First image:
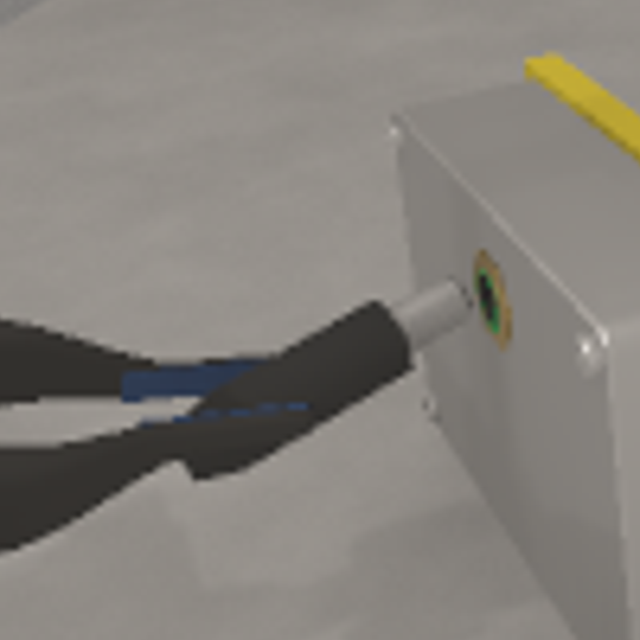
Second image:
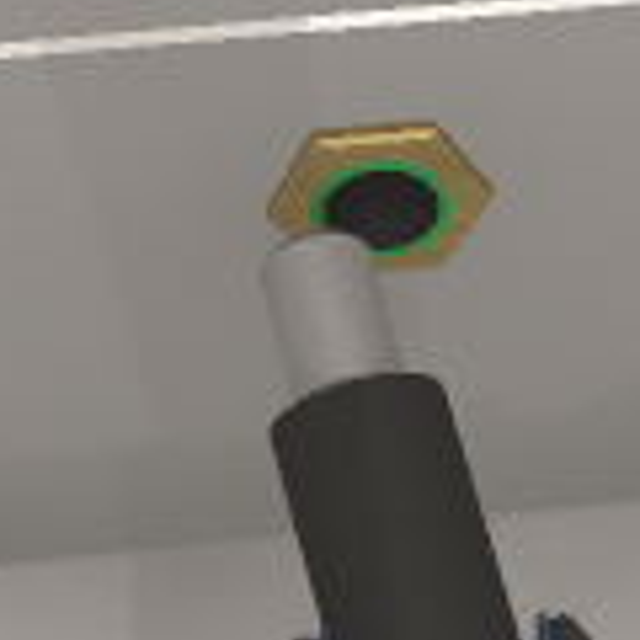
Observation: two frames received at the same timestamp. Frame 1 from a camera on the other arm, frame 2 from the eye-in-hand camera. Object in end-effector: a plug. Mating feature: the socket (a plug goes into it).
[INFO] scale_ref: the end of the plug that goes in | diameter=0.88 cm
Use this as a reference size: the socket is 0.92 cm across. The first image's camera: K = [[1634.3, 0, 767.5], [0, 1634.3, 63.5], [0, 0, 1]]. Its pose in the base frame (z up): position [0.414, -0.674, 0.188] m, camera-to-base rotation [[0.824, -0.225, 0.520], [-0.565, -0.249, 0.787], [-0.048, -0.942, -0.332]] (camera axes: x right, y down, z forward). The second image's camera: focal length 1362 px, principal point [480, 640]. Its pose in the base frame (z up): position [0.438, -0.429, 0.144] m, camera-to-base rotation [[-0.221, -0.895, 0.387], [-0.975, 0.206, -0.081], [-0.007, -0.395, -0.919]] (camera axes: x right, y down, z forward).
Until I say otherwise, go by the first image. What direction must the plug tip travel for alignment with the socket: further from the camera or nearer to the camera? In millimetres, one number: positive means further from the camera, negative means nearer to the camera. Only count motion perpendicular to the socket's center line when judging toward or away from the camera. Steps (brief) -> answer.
The first image: tip at [462, 294], socket at [488, 300]
The second image: tip at [310, 250], socket at [381, 211]
Let g be the gap along the axis, d the offset away from the first image's camera, and s the offset downward in the first image
s ≈ -2.2 mm
In the first image it looks 3.9 mm out along the axis: 0.97 g + 0.24 d = 3.9
In the second image it looks -5.8 mm across the axis (right is positive): -0.89 d + 0.46 s = -5.8
Solving: g = 2.7 mm, d = 5.4 mm
=> -5.4
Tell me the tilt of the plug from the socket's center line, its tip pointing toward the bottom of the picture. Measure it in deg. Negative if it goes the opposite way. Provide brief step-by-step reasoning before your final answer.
Tip at [462, 294]
50 mm back along its center line: [193, 451]
If it were straight, that would be at [161, 374]
The difference has a component of 82.5 px toward the bottom of the picture
At about 6.34 px/mm, that's 82.5 / 6.34 = 13.0 mm
Its rear end leans asin(13.0 / 50) = 15° that way, so its tip points toward the top of the picture
=> -15
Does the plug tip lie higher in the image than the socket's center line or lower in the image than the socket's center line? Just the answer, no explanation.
higher
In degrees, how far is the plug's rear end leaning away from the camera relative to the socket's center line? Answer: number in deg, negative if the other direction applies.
-4
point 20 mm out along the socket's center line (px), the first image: [372, 331]
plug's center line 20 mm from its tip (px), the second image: [379, 487]
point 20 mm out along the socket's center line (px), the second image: [404, 429]
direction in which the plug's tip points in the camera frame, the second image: [-0.28, -0.94, 0.19]
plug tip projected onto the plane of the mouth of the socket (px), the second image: [308, 222]
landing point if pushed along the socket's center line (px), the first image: [477, 290]
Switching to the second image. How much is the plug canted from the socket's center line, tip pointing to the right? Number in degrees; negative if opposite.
-10
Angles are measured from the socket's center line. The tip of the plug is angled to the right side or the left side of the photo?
It is angled to the left side.
